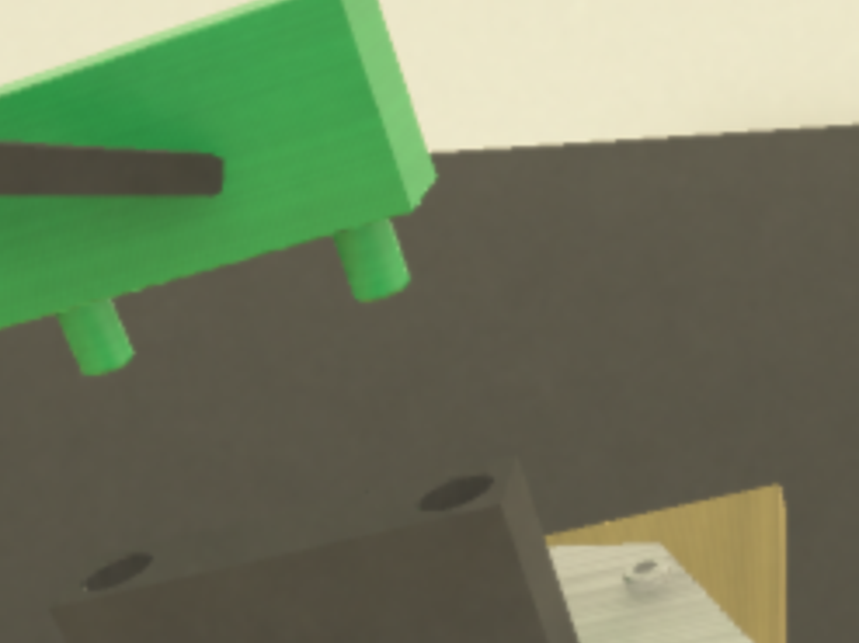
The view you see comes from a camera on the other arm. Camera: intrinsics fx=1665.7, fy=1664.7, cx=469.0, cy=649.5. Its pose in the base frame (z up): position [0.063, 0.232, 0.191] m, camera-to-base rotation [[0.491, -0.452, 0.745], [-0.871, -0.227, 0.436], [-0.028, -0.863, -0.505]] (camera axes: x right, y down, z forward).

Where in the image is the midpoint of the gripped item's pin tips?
(242, 330)
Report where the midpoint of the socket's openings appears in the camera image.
(279, 532)
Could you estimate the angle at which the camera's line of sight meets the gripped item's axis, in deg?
77 deg
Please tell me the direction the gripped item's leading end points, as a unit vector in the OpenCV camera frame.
[0.31, 0.84, 0.44]
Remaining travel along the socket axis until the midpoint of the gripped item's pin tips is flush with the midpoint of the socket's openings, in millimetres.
11.5 mm
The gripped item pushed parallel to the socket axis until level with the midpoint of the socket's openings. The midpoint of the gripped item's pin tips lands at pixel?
(271, 402)
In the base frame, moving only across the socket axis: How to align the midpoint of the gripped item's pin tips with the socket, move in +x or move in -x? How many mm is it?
-x, 42.7 mm
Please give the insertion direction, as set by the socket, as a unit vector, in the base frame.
[0.10, -0.27, -0.96]
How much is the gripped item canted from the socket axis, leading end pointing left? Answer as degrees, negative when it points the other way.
0
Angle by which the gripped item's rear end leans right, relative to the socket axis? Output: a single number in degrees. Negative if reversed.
0
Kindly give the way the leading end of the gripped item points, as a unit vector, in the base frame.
[0.10, -0.27, -0.96]
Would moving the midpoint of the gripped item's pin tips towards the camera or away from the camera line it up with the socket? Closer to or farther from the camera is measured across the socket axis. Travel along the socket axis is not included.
Towards
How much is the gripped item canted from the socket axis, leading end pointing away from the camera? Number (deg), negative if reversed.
0
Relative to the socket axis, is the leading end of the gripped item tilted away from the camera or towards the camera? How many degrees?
0 deg
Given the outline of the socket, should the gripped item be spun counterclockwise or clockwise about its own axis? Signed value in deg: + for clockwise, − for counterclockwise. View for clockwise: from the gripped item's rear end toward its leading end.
-1
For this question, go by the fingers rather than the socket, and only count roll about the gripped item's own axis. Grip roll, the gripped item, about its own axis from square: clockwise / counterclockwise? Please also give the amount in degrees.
Clockwise, 27 deg
